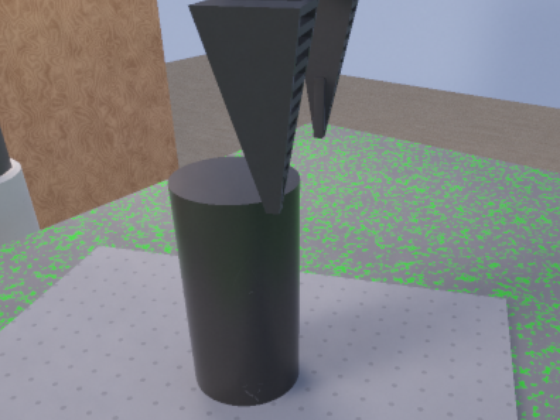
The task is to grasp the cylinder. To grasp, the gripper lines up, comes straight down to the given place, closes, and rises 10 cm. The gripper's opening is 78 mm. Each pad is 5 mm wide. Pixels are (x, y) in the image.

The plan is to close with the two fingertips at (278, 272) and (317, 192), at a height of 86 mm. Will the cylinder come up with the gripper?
No.
